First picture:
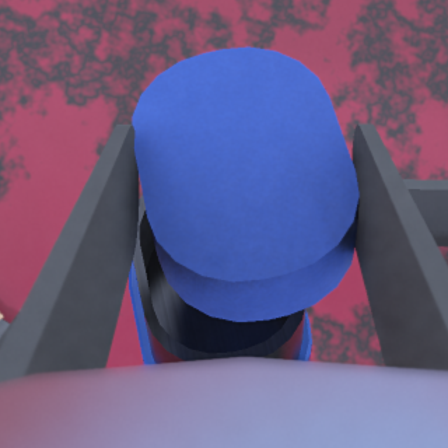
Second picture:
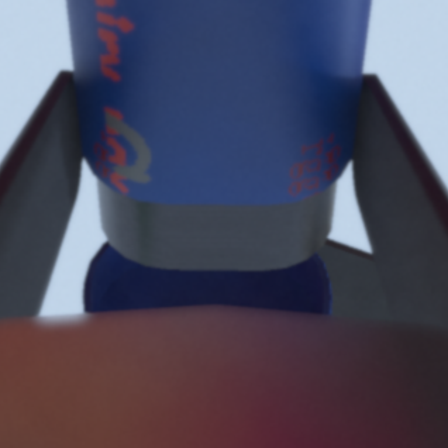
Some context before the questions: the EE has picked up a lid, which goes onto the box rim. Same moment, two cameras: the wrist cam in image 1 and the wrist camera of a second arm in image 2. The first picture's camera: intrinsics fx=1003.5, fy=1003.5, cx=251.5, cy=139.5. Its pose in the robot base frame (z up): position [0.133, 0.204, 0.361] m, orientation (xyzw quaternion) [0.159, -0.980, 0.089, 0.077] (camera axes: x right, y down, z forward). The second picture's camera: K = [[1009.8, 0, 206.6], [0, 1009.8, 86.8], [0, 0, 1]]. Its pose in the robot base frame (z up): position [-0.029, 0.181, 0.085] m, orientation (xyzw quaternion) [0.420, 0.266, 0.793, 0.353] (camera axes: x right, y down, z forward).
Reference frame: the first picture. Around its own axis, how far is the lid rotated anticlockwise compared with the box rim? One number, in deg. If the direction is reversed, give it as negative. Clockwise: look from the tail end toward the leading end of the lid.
-1
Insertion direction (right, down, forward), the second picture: [0.00, -0.77, -0.64]
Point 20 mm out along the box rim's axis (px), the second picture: (215, 281)
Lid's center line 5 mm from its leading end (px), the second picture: (206, 305)
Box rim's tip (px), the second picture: (216, 206)

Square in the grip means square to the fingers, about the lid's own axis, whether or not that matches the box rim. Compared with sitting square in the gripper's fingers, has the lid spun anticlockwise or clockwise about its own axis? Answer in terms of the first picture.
Anticlockwise

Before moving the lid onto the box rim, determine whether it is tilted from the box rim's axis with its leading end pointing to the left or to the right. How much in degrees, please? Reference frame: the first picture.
4° right
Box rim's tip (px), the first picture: (215, 259)
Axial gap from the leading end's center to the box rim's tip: 14.6 mm
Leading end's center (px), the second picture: (207, 288)

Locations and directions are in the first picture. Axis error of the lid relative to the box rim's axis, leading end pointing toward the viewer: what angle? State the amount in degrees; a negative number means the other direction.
0
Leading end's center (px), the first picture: (247, 200)
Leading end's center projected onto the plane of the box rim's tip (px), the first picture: (247, 245)

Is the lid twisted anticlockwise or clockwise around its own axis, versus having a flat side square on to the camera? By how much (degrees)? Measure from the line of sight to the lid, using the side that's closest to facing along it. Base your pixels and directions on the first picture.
7° anticlockwise
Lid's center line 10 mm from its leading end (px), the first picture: (243, 165)

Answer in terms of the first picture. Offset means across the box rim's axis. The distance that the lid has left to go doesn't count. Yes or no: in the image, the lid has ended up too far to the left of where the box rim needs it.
No

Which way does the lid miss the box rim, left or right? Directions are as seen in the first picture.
right

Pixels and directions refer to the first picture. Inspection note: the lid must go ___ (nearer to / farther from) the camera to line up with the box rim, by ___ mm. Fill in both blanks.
Nearer to, 2.6 mm

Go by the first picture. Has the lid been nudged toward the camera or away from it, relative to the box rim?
Away from it
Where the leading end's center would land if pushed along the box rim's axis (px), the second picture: (207, 232)
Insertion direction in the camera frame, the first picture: [0.00, 0.59, 0.81]
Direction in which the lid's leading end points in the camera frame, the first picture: [0.06, 0.59, 0.80]

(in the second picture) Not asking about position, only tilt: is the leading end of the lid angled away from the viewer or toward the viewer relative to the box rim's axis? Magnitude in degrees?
3° toward

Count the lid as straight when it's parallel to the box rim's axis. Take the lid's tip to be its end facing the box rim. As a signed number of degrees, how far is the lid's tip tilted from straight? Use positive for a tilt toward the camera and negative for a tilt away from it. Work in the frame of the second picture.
+3°
